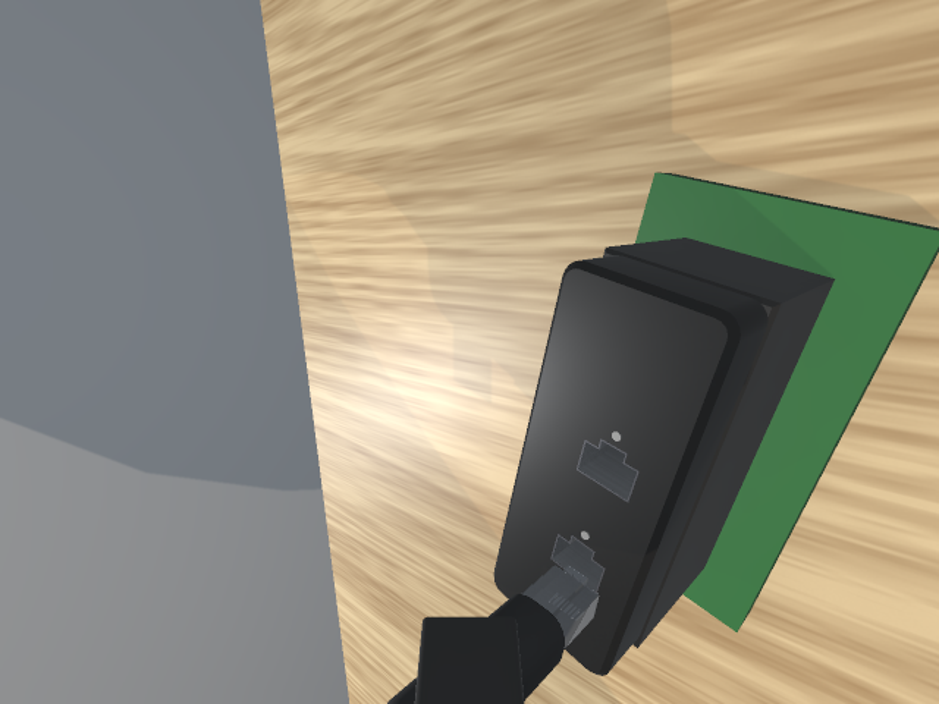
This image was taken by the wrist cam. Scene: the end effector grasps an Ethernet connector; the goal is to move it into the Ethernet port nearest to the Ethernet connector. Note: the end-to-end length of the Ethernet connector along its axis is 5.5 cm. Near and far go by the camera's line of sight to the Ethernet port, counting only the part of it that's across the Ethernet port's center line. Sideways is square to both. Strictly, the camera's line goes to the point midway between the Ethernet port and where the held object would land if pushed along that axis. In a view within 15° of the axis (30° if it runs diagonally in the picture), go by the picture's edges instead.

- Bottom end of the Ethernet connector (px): [574, 590]
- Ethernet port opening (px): [576, 563]
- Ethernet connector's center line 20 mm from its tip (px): [521, 641]
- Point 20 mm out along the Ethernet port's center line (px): [521, 610]
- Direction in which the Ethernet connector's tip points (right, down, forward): [0.67, -0.19, 0.72]
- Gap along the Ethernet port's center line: 2 mm
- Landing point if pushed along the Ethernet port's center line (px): [580, 585]
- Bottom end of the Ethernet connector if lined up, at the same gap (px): [571, 568]
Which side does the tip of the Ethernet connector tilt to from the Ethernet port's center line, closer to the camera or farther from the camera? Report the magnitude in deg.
Farther, 1.9°
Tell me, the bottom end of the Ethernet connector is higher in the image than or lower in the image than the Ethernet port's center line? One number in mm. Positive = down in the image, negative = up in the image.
4
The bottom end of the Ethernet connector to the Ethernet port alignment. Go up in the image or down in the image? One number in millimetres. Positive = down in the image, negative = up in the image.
-4
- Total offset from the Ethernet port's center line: 5 mm
